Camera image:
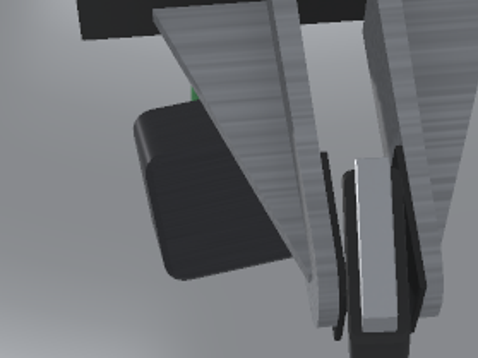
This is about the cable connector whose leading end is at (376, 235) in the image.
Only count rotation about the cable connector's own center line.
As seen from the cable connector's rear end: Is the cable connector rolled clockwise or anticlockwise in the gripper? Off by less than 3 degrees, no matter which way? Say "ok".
anticlockwise
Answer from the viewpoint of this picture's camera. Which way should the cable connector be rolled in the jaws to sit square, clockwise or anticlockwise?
anticlockwise
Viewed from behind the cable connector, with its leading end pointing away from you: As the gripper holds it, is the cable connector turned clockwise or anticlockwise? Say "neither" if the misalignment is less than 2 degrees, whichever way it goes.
anticlockwise
